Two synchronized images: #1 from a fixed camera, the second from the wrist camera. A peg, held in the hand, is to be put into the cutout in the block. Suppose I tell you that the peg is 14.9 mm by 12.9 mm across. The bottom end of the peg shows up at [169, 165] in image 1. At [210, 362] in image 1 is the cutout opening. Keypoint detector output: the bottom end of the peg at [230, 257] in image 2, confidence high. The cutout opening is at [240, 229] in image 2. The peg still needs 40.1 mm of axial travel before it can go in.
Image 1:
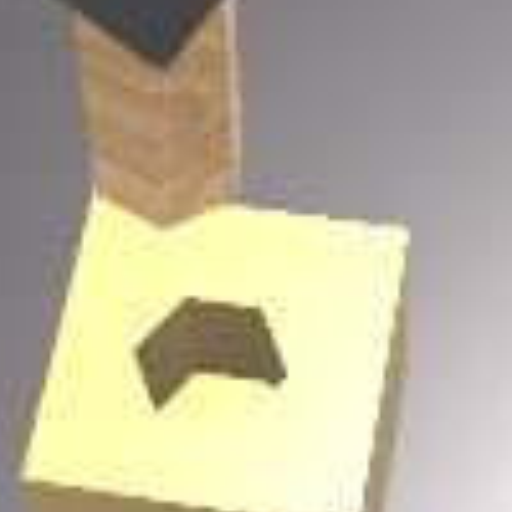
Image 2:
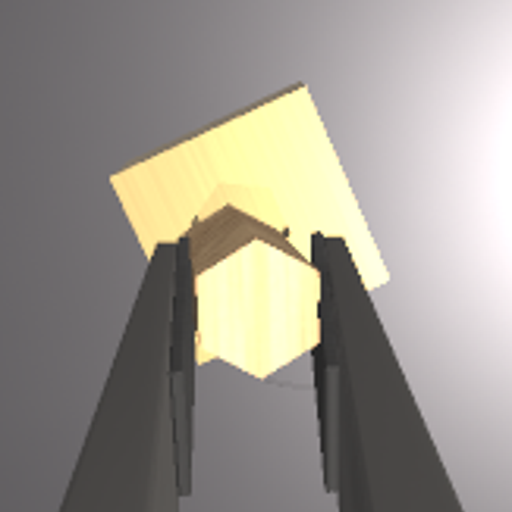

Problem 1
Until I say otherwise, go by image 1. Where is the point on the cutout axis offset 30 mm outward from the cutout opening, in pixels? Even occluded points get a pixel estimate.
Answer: [191, 221]
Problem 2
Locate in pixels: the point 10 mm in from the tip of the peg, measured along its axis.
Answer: [163, 99]
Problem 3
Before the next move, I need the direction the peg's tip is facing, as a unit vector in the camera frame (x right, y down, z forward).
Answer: [0.04, 0.63, 0.77]
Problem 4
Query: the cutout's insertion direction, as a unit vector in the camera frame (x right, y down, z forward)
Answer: [0.06, 0.56, 0.83]
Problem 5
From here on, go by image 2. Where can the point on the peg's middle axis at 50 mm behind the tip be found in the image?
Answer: [258, 308]
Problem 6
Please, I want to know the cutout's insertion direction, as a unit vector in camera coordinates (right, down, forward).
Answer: [0.03, -0.26, 0.96]
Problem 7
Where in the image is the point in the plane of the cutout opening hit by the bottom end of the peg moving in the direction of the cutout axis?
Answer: [236, 221]
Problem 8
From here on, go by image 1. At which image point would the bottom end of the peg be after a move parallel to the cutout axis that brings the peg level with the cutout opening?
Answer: [197, 361]
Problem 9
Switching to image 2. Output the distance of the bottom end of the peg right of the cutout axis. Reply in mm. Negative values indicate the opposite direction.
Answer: -0.7
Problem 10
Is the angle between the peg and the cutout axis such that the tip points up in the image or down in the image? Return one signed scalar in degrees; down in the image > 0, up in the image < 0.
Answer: 2
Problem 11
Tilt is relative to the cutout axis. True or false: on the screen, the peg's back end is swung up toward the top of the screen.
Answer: True
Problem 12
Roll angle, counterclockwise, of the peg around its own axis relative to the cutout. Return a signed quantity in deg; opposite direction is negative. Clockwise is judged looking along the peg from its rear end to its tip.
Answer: -23
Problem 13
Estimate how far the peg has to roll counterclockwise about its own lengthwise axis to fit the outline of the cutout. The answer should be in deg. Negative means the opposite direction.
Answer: 23
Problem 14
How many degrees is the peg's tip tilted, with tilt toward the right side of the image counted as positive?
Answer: -5°
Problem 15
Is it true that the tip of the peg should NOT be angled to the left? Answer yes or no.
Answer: yes
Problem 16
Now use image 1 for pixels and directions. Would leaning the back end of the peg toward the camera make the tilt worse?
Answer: No
